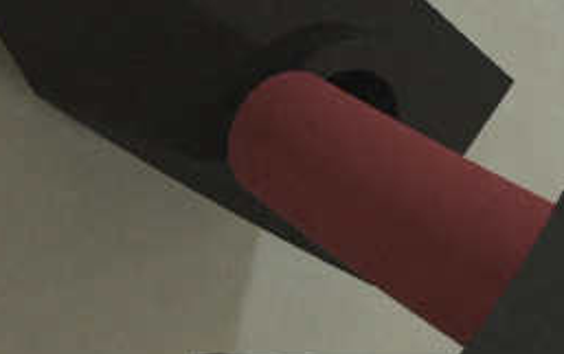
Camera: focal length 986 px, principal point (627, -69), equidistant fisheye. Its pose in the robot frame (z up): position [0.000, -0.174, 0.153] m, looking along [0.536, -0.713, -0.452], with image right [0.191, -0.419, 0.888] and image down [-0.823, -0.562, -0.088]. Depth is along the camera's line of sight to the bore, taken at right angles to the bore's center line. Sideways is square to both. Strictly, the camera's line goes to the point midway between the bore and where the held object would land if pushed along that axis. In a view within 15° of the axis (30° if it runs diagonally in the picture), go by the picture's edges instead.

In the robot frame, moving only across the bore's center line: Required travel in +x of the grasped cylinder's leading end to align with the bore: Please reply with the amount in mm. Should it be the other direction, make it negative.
5

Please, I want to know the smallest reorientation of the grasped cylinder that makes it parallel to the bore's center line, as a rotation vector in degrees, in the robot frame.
[-1, -4, -1]

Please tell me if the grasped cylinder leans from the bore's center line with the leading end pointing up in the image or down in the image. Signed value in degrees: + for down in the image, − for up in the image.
4

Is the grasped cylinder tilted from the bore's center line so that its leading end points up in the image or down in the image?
down

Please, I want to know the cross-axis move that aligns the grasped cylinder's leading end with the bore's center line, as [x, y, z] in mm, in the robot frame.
[4.7, -10.9, 2.1]

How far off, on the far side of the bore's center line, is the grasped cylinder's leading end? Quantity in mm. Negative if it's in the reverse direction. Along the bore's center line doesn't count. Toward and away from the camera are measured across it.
-11

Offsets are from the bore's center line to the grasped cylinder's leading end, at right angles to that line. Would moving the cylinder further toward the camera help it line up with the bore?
No
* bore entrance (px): (344, 131)
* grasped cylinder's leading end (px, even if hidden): (277, 130)
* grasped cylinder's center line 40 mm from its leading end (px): (477, 257)
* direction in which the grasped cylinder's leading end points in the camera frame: [-0.78, -0.22, 0.59]
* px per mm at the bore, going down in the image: 6.8

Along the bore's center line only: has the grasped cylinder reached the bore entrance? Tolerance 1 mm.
yes
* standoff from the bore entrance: 1 mm
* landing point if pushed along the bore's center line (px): (275, 128)
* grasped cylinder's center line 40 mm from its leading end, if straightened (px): (457, 275)
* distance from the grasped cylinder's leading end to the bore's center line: 12 mm
